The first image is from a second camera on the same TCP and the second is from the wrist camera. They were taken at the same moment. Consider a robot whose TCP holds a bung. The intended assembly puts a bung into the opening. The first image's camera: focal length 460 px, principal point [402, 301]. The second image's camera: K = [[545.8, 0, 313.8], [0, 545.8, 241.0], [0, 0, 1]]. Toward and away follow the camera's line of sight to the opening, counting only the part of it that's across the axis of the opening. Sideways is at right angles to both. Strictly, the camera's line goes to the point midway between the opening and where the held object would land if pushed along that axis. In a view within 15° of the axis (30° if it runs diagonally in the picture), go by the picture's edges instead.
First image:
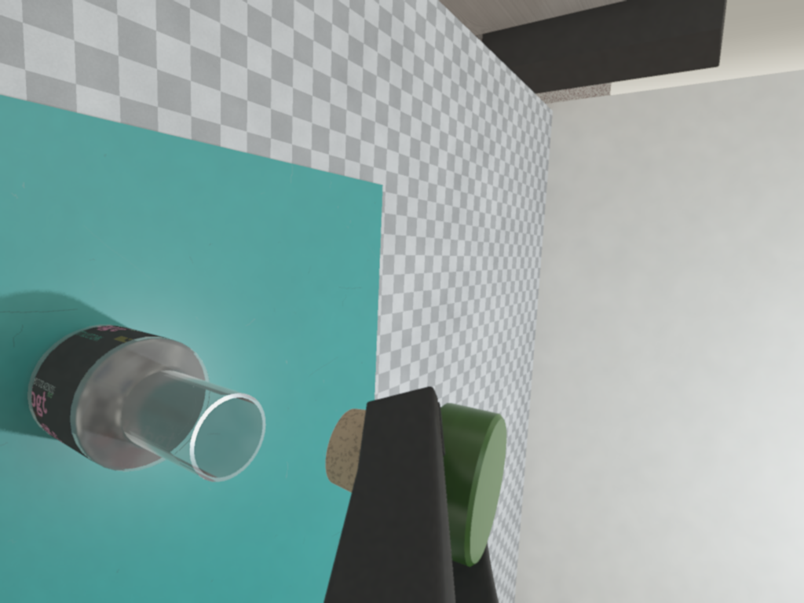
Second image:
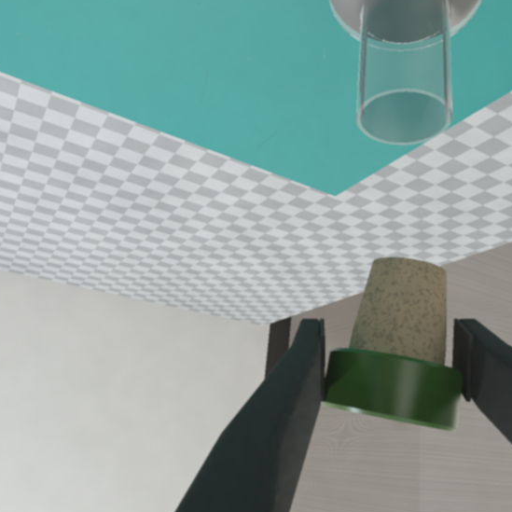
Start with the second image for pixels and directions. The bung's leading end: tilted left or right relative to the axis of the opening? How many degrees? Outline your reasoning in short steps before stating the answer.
Leading end at [409, 268]
30 mm back along its center line: [393, 372]
If it were straight, that would be at [408, 372]
The difference has a component of 14.7 px left
At about 3.7 px/mm, that's 14.7 / 3.7 = 4.0 mm
Its back end leans asin(4.0 / 30) = 8° that way, so its leading end points right
=> Right, 8 degrees
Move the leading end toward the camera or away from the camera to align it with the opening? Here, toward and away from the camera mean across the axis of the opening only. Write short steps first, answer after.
The second image: leading end at [409, 268], opening at [403, 119]
The first image: leading end at [346, 445], opening at [230, 437]
Let g be the gap along the axis, d the offset away from the second image's camera, and s the offset to the right in the second image
s ≈ 2.0 mm
In the second image it looks 42.4 mm out along the axis: 0.82 g + 0.57 d = 42.4
In the first image it looks -9.6 mm across the axis (down is positive): -0.97 d - 0.23 s = -9.6
Solving: g = 45.2 mm, d = 9.4 mm
=> Toward
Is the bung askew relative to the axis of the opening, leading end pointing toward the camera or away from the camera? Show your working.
If it were straight, the bung would be seen about 70° from end-on
It's seen about 76° from end-on
Its back end leans 76 - 70 = 6° away from the camera, so its leading end points toward the camera
=> Toward
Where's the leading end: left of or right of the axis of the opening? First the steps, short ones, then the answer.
Leading end at [409, 268], opening at [403, 119]
Gap along the axis ≈ 45.2 mm
Pushed straight in, it lands at [409, 136]
Its miss has a component of 6.5 px right
Scale that way ≈ 3.22 px/mm
Offset = 6.5 / 3.22 = 2.0 mm
=> Right
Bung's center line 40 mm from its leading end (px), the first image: [481, 485]
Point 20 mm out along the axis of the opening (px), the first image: [271, 453]
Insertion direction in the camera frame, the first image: [-0.83, -0.10, 0.54]
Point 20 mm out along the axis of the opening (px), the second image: [402, 176]
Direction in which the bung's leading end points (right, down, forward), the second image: [0.19, -0.95, 0.27]
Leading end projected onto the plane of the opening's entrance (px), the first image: [245, 409]
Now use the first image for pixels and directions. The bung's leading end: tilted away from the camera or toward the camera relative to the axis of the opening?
Toward
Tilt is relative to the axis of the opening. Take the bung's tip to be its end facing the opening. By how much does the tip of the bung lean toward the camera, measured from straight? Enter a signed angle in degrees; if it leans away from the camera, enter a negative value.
9°
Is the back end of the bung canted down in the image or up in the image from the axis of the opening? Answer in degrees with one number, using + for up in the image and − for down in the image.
+3
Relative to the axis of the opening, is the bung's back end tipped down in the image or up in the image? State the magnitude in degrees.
Up, 3 degrees
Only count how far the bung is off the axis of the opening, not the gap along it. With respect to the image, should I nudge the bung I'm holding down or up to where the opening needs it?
down
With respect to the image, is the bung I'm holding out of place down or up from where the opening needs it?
up
